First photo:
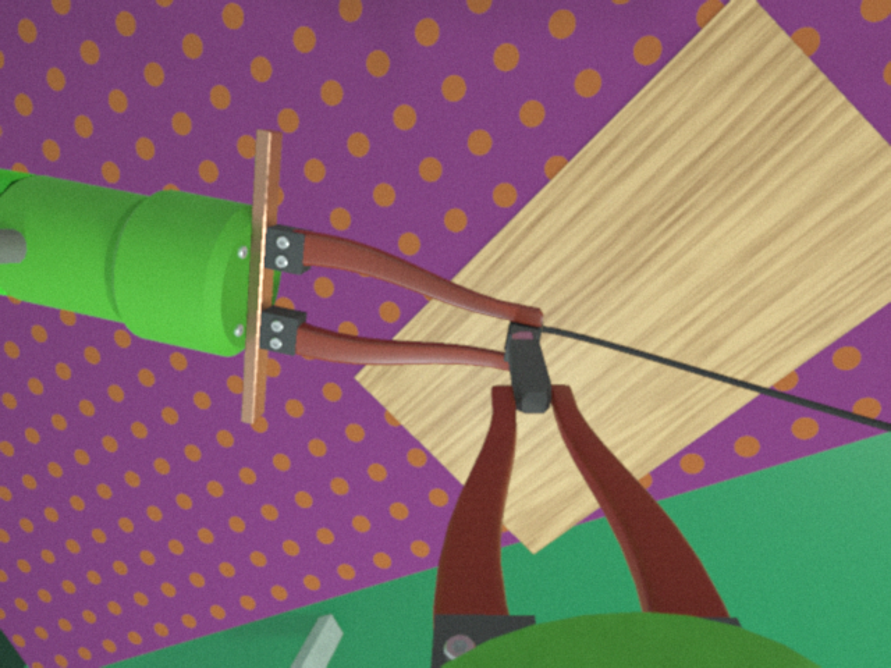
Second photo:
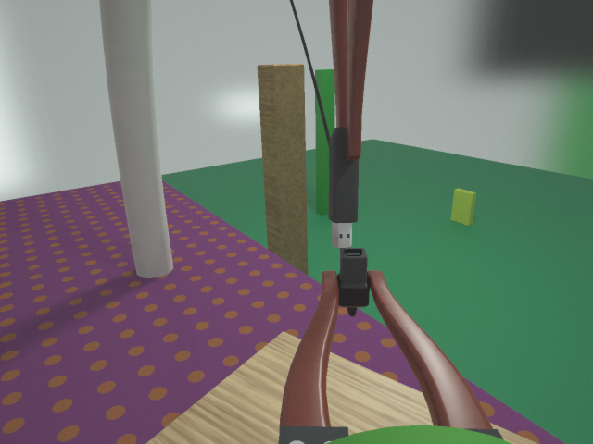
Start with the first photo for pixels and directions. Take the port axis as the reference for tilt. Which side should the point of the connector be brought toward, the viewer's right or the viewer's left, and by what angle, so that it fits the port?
The viewer's right, 10°
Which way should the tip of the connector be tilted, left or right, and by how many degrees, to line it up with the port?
Right, 10 degrees
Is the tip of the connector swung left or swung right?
It's swung left.
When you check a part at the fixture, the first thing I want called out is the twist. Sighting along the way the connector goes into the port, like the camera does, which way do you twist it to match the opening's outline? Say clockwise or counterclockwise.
clockwise
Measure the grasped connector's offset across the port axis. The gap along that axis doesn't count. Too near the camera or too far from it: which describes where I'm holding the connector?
Too near the camera.
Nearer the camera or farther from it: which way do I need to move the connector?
Farther from it.
